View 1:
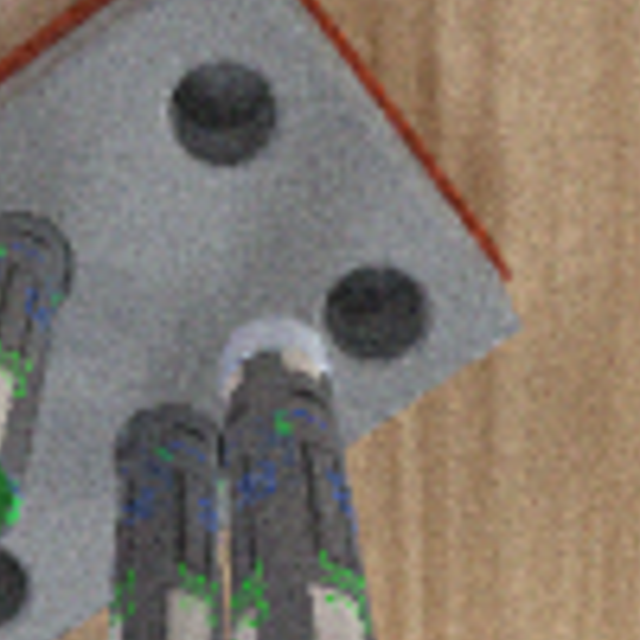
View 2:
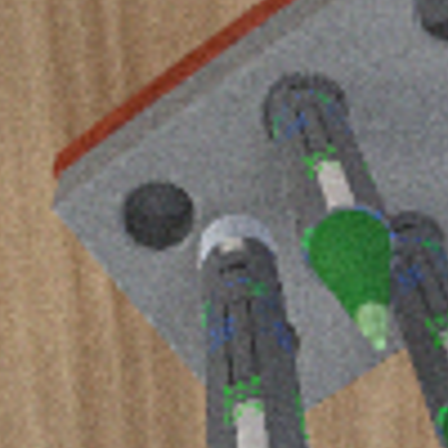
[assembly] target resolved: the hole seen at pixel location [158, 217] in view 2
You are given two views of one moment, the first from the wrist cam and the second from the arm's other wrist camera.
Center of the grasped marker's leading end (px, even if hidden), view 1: (274, 363)
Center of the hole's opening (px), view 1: (375, 316)
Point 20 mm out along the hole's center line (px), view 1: (389, 372)
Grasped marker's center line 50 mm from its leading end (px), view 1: (293, 546)
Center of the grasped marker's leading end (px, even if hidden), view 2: (236, 247)
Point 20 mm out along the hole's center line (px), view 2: (157, 256)
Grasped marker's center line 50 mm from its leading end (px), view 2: (250, 373)
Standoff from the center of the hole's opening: 16.5 mm
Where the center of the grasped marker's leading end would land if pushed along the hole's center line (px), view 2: (233, 215)
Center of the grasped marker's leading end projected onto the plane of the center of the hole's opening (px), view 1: (269, 317)
